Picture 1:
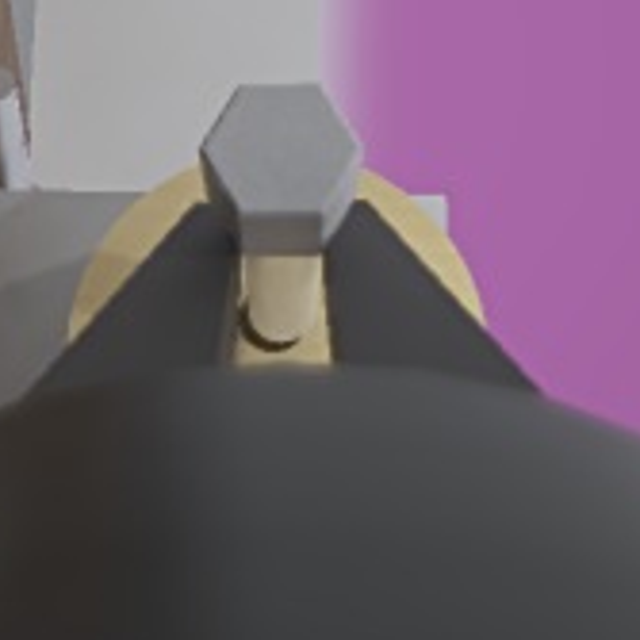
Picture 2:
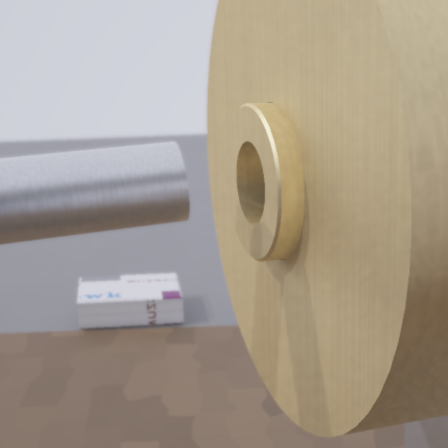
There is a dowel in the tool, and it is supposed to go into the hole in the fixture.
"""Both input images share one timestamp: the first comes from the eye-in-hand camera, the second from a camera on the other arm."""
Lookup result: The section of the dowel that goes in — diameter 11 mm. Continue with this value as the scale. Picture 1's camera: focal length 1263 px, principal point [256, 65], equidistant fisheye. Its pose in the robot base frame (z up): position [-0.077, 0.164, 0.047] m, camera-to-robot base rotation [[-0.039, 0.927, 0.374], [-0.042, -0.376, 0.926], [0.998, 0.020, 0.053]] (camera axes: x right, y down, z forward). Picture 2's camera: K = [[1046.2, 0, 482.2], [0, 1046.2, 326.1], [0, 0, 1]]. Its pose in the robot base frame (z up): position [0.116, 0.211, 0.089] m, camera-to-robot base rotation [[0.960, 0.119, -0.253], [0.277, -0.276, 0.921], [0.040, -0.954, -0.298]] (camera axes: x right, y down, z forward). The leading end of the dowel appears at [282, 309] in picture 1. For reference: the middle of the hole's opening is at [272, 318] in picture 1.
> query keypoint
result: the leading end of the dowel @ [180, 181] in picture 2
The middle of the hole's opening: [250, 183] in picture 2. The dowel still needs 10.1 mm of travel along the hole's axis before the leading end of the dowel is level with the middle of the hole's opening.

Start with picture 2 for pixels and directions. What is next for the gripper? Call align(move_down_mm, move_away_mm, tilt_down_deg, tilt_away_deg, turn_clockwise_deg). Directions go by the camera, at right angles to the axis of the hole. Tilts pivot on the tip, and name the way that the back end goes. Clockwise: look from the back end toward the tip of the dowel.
align(0.8, 0.3, -3, -6, 0)
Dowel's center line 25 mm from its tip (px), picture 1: [281, 266]
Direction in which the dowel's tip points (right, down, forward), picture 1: [0.02, 0.43, 0.90]
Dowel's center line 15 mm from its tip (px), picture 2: [65, 194]
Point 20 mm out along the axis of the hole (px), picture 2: [106, 191]
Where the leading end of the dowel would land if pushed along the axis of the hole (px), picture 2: [250, 177]
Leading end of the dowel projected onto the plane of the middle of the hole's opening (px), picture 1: [277, 318]
